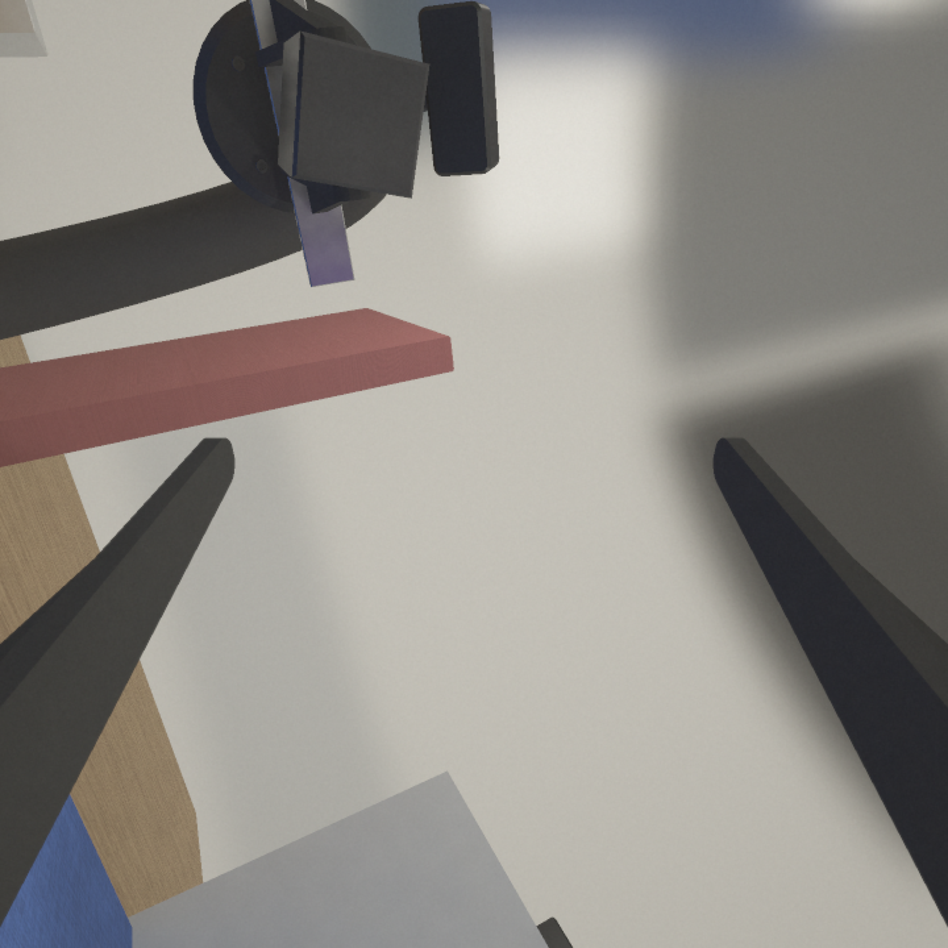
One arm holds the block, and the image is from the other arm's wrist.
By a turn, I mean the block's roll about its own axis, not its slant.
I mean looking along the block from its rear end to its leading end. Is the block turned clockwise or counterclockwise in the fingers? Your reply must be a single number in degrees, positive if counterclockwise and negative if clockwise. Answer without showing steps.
16
